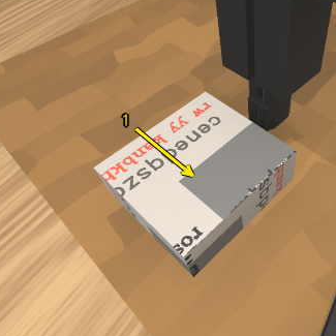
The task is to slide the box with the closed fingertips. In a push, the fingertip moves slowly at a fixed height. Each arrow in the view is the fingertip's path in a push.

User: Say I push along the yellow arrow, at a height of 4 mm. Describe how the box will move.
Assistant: It slides along with almost no turn.
